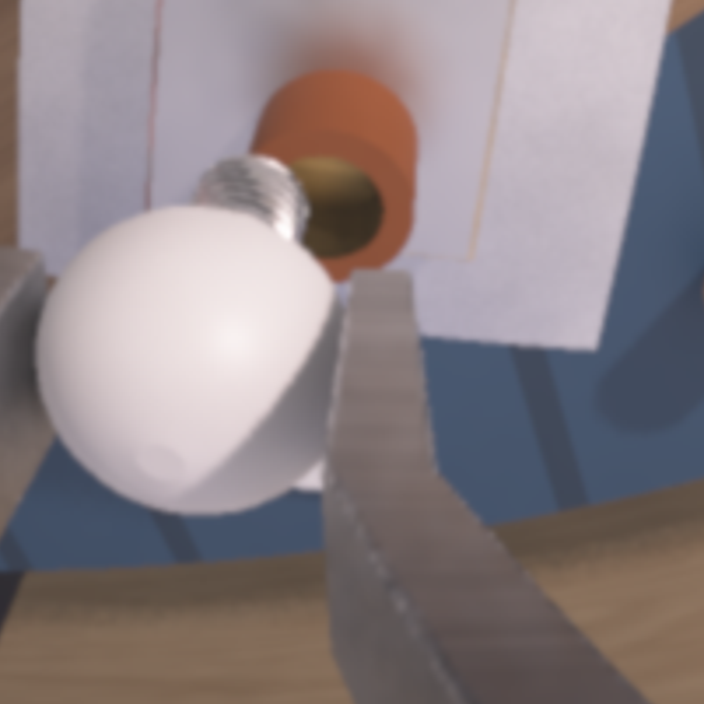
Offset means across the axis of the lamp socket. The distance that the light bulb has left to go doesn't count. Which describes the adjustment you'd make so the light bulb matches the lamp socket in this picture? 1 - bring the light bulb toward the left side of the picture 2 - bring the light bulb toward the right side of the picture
2
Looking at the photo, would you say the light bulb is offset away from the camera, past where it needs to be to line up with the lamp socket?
No
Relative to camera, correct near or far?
Far
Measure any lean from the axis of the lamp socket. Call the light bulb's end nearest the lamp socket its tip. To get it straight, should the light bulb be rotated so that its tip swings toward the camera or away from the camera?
Away from the camera
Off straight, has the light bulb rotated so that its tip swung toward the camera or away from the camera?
Toward the camera
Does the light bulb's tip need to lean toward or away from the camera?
It needs to lean away from the camera.
